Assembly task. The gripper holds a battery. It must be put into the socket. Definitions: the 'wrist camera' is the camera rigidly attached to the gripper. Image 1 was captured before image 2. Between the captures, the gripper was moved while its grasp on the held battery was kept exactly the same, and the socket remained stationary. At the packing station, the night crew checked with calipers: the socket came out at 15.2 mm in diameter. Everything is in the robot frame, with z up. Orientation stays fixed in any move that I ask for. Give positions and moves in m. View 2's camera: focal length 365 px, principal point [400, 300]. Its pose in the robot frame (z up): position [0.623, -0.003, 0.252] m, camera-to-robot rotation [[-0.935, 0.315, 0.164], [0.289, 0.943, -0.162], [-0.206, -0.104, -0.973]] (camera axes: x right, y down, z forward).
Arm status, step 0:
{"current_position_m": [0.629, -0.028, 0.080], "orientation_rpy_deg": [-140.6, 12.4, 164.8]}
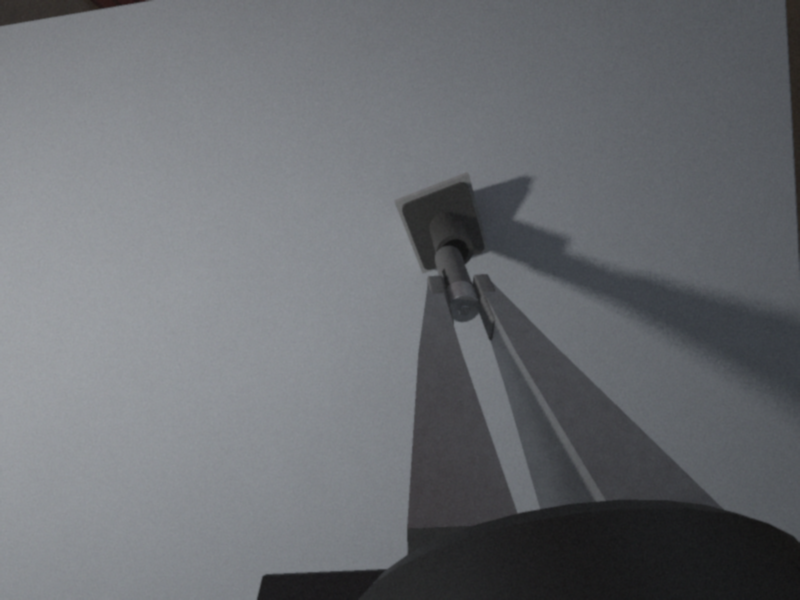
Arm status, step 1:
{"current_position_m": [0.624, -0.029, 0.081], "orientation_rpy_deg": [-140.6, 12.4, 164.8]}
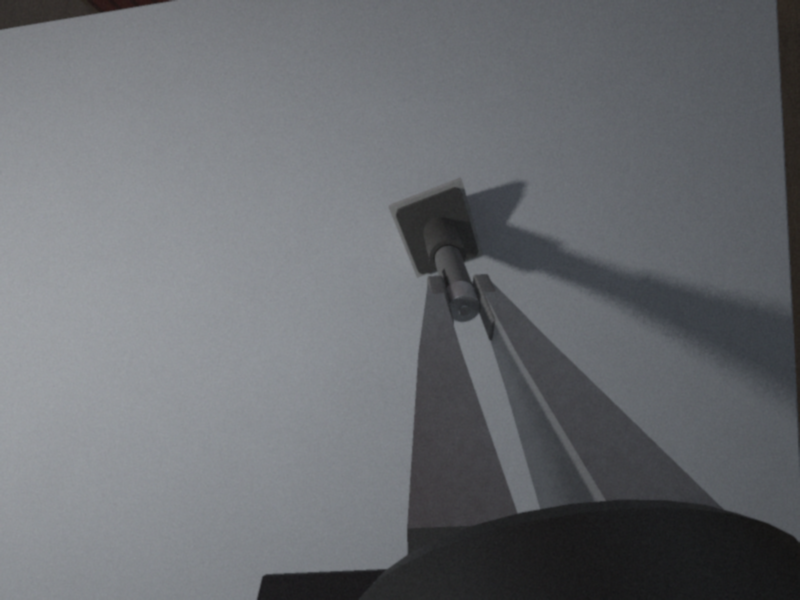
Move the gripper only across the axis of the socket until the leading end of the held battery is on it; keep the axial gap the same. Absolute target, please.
[0.624, -0.029, 0.081]
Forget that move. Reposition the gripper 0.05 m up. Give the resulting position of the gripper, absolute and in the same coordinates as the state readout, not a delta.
[0.624, -0.029, 0.131]
